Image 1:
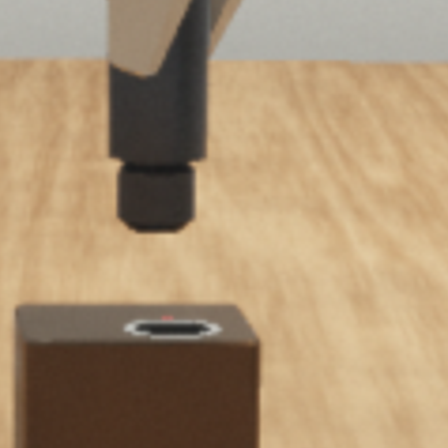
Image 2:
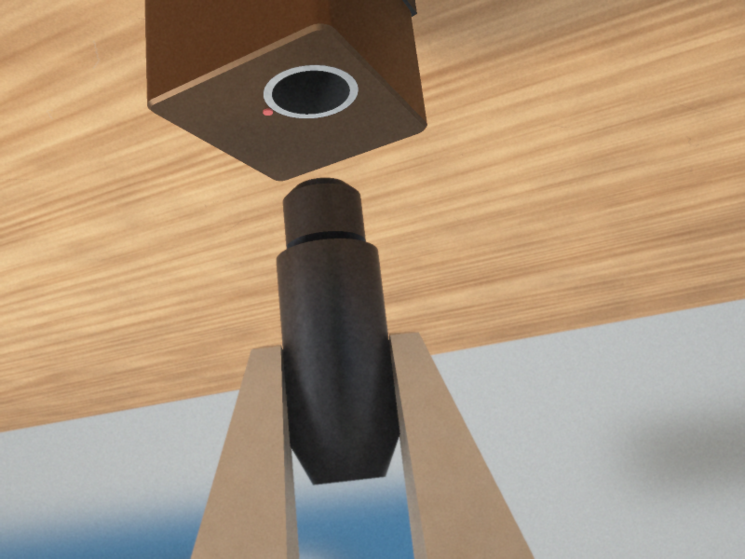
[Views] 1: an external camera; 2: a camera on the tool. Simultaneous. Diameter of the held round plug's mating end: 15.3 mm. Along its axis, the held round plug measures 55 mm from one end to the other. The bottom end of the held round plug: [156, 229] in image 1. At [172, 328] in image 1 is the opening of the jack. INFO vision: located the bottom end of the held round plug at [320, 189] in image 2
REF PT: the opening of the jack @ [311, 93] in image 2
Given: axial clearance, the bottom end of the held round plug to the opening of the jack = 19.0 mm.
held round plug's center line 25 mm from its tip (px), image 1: [158, 98]
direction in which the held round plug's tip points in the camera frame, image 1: [-0.01, 0.94, 0.35]
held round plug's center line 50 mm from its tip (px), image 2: [346, 450]
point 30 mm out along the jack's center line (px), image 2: [325, 235]
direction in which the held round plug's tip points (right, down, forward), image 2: [-0.11, -0.96, 0.27]
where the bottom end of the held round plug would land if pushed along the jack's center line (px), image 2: [312, 103]
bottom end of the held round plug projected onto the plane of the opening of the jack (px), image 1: [154, 327]
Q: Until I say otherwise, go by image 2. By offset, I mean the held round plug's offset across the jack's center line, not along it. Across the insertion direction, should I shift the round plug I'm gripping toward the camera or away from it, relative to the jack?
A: I should shift it toward the camera.
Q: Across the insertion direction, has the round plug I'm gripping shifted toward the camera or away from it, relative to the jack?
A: It has shifted away from the camera.
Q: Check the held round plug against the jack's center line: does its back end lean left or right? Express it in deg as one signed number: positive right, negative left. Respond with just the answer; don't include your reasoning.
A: 0
